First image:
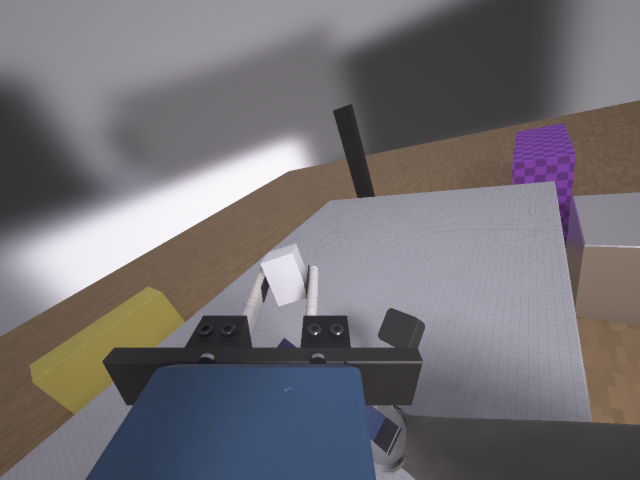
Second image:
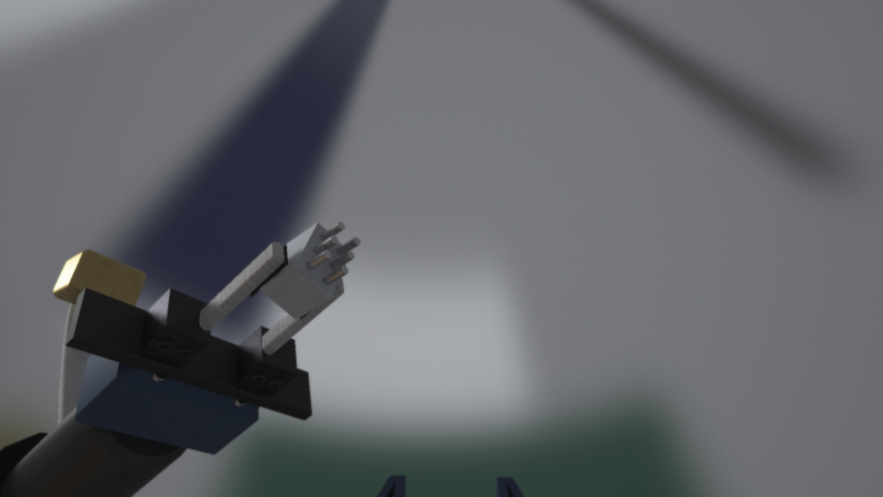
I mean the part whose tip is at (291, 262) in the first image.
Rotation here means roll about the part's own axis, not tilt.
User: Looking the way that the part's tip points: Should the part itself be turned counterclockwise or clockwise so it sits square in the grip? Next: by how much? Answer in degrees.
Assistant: clockwise, 19°
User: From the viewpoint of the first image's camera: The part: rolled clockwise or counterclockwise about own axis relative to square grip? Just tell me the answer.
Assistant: counterclockwise
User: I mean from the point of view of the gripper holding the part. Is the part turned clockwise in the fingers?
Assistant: no
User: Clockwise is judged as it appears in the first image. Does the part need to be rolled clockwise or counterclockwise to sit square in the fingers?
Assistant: clockwise
